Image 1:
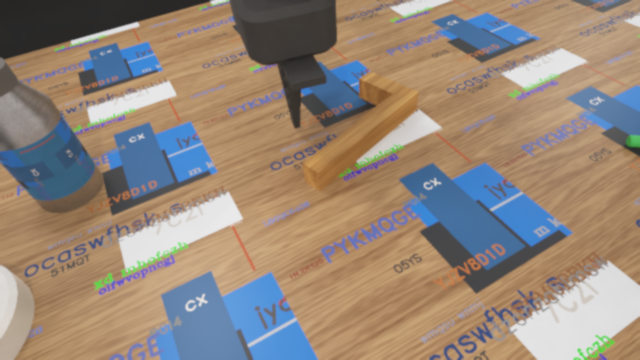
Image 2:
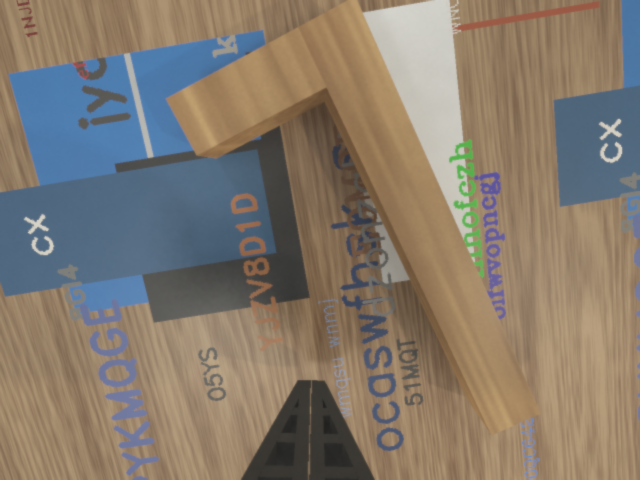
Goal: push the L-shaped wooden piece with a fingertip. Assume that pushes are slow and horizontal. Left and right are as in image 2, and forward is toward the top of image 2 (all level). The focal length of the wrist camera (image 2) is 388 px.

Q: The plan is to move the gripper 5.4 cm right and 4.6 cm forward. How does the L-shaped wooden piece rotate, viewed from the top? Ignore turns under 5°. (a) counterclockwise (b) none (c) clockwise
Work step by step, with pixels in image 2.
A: The push goes from (311, 387) to (494, 240).
In image 2, it goes mostly right.
The center of mass is at (383, 202).
The push's line passes below the center of mass.
Pushing right, below the center of mass, turns it counterclockwise.
Answer: a

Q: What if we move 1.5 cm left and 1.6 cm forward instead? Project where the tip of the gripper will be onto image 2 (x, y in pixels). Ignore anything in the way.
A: (262, 339)

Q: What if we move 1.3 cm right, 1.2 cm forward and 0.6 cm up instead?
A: (356, 359)

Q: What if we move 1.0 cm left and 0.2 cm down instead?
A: (277, 384)
